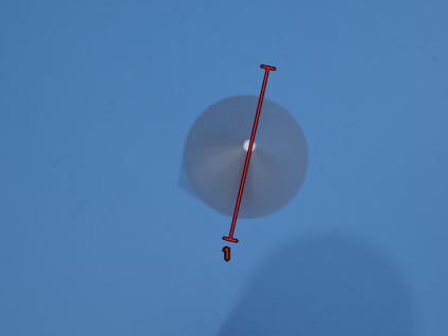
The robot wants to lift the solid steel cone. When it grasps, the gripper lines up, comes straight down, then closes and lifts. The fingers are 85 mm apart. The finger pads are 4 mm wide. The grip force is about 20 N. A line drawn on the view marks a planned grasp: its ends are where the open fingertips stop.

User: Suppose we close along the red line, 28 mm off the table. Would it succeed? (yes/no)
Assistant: no
